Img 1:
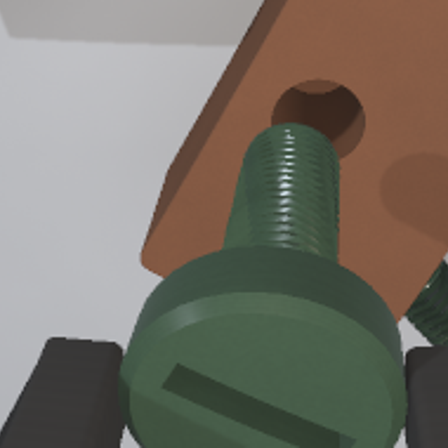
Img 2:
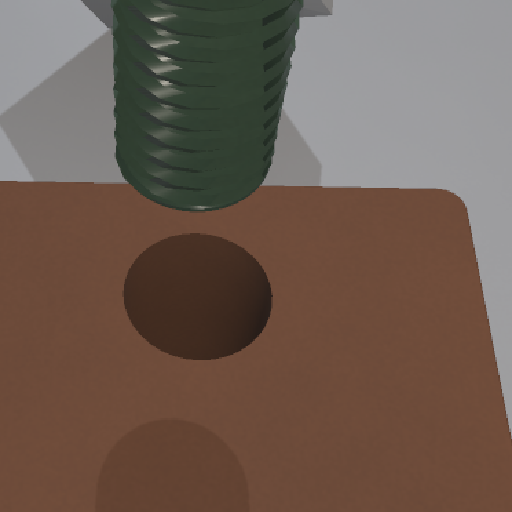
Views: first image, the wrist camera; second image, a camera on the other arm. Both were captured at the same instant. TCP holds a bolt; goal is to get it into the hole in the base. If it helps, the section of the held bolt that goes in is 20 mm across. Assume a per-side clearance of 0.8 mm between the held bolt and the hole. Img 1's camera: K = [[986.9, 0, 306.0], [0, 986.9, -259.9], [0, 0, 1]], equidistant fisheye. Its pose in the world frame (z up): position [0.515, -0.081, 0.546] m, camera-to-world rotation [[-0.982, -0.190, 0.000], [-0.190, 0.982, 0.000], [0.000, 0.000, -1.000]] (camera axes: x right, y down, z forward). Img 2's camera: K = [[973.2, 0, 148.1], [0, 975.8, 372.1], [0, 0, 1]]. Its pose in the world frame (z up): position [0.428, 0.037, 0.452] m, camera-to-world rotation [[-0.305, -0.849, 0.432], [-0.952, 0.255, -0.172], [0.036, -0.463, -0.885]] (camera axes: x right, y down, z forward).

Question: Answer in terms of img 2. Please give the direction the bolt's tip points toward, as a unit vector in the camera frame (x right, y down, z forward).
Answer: [-0.02, 0.49, 0.87]
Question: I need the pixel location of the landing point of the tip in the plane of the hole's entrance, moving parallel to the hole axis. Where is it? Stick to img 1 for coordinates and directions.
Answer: (292, 120)
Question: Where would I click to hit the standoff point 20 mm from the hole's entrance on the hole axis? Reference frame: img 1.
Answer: (319, 157)
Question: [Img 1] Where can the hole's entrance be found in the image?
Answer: (318, 122)
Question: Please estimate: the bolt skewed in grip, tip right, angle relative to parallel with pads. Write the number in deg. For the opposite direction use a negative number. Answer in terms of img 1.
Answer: 2.0
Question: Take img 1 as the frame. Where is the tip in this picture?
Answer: (291, 164)
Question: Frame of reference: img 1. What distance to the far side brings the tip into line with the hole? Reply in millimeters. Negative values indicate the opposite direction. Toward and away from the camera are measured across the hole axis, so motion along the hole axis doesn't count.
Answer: 0.5
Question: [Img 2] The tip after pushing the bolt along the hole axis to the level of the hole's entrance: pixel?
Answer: (181, 263)
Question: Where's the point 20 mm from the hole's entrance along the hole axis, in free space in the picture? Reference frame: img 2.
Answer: (210, 209)
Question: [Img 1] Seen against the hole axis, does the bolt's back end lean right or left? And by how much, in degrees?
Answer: Left, 2.0°
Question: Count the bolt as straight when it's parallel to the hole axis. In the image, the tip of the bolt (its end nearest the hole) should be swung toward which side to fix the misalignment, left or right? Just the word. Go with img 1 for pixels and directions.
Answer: left
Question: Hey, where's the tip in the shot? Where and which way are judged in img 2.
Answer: (193, 153)
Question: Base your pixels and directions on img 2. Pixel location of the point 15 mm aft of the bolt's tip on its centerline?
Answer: (201, 60)
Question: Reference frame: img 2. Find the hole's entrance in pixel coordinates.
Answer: (197, 294)
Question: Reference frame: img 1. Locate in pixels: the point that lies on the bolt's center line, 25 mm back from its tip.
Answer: (284, 219)
